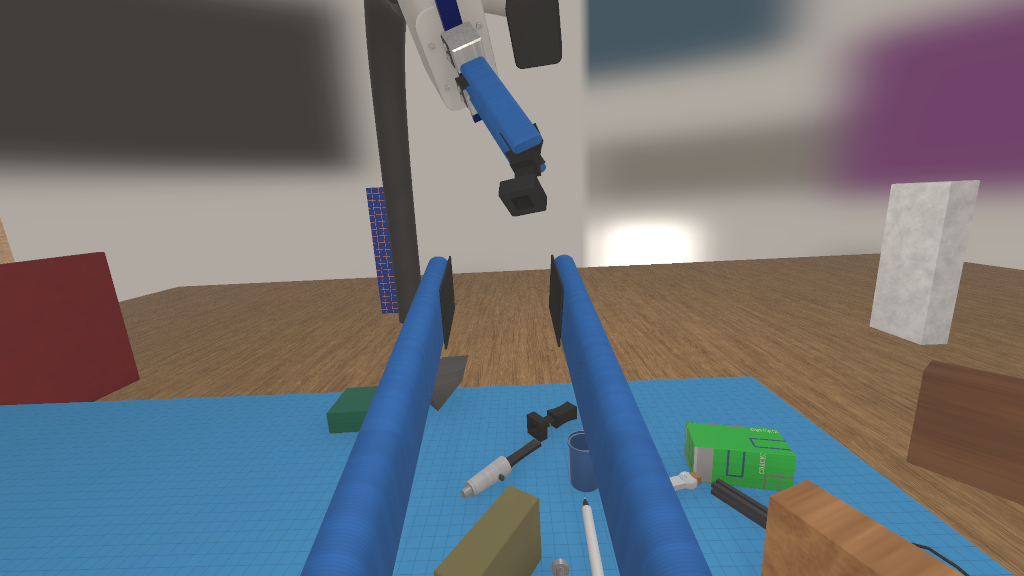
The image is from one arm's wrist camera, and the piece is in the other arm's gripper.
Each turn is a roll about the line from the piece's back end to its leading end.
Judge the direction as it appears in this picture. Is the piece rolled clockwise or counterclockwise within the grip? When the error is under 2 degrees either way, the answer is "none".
counterclockwise
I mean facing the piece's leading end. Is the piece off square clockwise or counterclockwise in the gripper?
counterclockwise
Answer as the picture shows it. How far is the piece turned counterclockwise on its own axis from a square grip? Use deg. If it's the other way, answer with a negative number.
+13
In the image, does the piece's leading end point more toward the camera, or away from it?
toward
